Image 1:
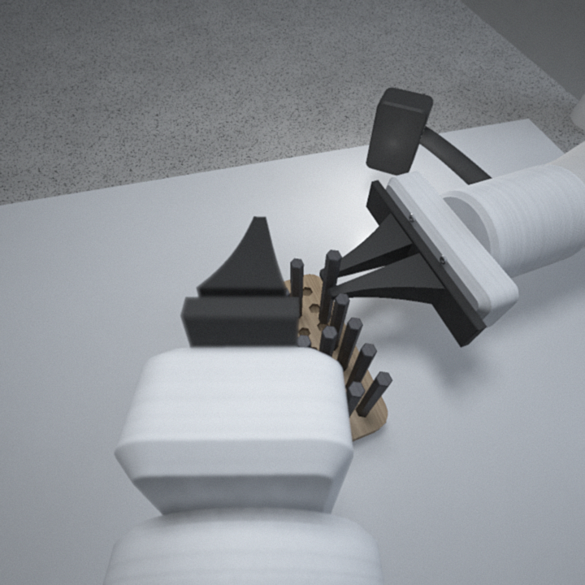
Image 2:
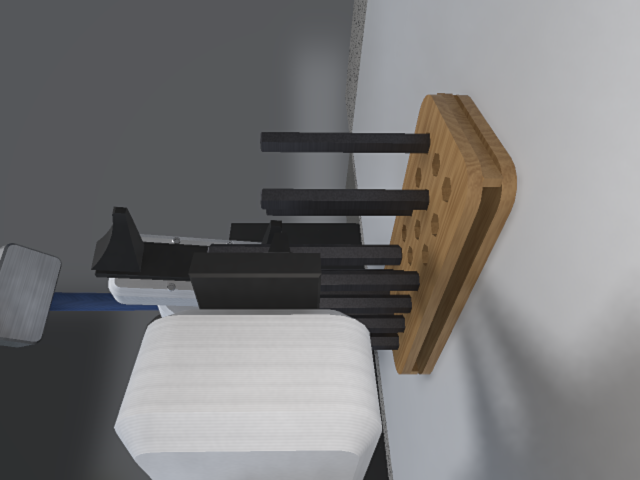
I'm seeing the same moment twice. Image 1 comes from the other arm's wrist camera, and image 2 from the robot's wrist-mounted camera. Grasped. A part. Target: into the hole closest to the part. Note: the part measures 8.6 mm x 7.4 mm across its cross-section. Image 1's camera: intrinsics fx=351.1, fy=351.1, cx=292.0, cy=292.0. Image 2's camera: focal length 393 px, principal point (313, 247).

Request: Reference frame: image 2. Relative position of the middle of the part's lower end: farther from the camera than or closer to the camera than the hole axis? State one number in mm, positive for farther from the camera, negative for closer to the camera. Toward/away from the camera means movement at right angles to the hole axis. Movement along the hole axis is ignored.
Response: -0.1
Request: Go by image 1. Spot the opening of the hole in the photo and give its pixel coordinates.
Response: (323, 326)
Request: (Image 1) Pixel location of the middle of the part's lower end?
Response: (324, 319)
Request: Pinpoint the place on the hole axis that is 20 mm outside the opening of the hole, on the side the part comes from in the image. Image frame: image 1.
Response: (325, 313)
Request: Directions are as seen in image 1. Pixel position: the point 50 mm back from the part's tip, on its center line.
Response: (330, 280)
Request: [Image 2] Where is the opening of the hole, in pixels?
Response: (425, 255)
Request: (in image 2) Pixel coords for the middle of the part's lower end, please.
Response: (400, 254)
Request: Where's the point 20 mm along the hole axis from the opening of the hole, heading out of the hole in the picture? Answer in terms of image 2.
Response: (374, 254)
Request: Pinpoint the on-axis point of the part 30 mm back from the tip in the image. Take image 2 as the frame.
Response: (324, 254)
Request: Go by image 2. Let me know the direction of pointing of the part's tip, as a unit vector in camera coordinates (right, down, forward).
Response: [1.00, 0.00, 0.03]
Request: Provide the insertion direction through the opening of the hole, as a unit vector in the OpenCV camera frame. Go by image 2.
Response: [1.00, 0.00, 0.03]
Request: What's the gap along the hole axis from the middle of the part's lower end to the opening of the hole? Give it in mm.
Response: 9.9 mm
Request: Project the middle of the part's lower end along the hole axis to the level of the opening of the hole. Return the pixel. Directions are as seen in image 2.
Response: (425, 254)
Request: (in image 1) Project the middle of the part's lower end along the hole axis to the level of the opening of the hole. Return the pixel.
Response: (323, 326)
